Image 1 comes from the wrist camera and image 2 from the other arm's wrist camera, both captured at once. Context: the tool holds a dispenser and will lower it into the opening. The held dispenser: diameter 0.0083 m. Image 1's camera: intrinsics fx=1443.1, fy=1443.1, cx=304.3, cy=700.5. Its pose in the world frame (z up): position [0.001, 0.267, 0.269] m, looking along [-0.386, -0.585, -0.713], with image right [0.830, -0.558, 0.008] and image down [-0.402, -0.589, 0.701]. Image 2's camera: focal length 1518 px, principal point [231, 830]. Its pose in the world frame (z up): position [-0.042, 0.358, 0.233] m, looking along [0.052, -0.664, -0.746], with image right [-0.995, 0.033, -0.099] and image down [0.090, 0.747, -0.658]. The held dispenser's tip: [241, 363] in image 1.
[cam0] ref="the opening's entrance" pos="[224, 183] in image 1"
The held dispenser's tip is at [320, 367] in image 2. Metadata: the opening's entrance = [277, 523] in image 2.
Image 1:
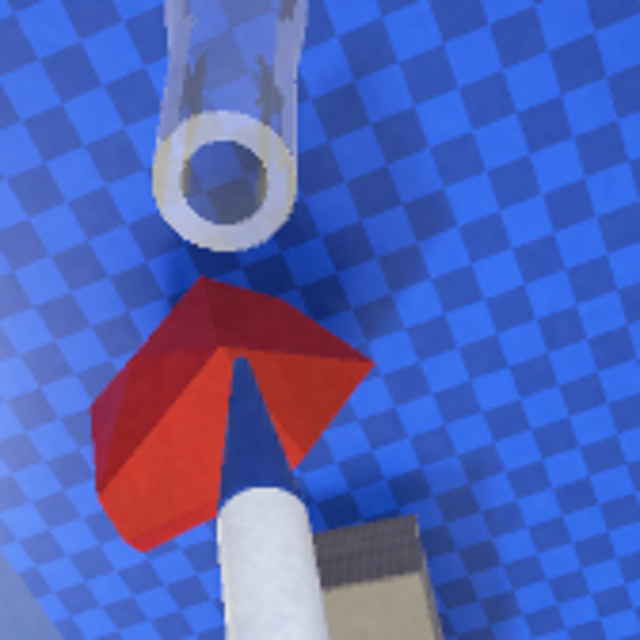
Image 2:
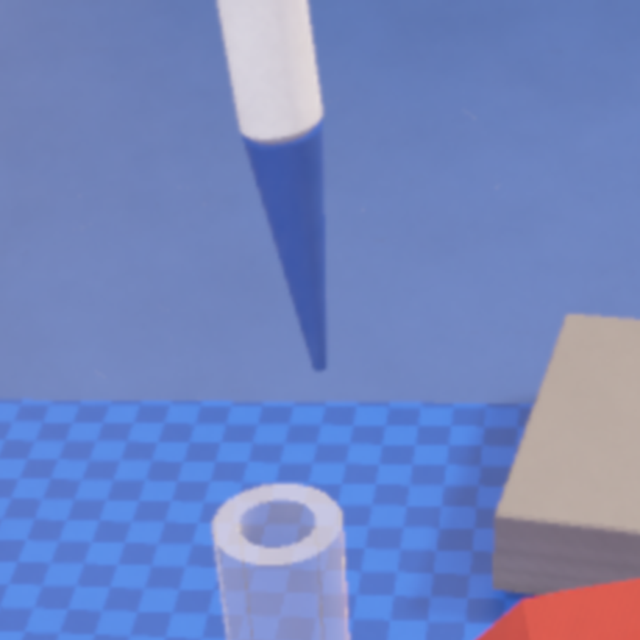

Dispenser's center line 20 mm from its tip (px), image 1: [256, 475]
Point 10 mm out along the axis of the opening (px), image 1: [221, 229]
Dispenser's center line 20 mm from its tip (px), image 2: [293, 195]
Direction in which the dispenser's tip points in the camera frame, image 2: [0.18, 0.68, 0.71]
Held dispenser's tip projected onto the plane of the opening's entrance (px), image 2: [325, 454]
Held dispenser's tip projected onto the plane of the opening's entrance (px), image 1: [243, 306]
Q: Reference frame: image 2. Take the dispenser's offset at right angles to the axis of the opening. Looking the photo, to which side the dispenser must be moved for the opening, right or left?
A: Left
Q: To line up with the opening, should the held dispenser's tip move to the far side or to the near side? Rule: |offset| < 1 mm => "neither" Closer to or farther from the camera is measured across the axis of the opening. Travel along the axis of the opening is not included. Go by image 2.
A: Near side
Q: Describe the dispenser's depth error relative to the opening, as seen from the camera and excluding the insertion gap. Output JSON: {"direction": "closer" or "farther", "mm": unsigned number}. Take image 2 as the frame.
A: {"direction": "farther", "mm": 13}
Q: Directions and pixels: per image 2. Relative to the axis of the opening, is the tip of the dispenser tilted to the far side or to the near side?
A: Near side
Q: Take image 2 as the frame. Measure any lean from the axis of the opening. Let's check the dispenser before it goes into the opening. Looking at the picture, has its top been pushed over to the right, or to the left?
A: Left
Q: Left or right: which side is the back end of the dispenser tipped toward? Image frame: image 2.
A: Left
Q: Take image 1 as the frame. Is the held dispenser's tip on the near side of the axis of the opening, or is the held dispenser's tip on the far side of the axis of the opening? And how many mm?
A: 14 mm to the far side
